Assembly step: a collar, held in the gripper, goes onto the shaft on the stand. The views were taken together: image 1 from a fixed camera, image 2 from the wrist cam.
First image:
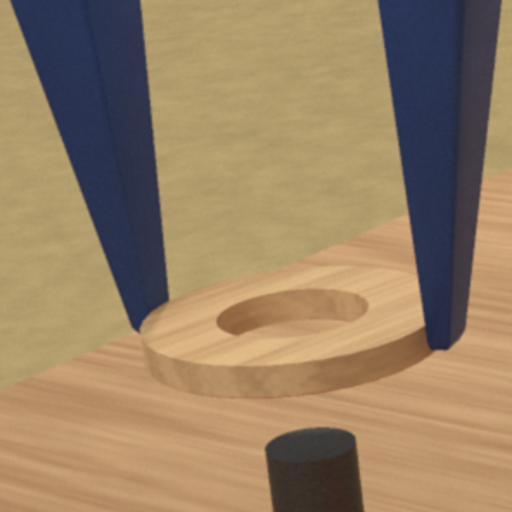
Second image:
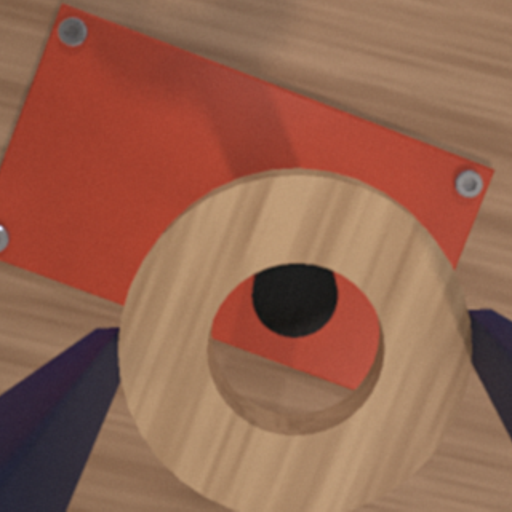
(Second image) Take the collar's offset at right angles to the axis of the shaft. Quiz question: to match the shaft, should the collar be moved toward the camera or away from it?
Away from it
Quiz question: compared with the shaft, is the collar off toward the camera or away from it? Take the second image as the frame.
Toward it
